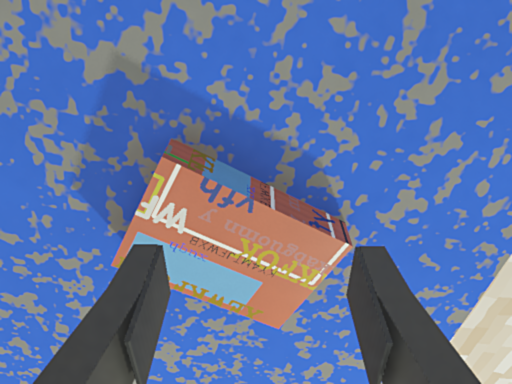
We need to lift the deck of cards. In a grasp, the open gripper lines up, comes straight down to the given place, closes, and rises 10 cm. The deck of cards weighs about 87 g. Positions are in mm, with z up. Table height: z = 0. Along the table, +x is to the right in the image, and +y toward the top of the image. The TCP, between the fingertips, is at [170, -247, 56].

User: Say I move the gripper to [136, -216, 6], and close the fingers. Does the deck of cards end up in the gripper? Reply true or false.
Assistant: false

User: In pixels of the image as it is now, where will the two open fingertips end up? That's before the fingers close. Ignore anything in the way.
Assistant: [100, 126] and [251, 127]

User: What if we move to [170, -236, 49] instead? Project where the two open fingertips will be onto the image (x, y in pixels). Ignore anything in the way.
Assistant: [167, 232] and [350, 233]

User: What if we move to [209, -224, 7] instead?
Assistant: [279, 144] and [427, 145]

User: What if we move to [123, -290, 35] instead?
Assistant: [83, 308] and [220, 309]

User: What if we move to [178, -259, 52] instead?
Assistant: [197, 287] and [367, 288]

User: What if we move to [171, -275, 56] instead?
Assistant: [178, 324] and [341, 326]

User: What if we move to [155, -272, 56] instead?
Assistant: [134, 319] and [299, 320]

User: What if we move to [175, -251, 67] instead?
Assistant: [178, 303] and [372, 305]
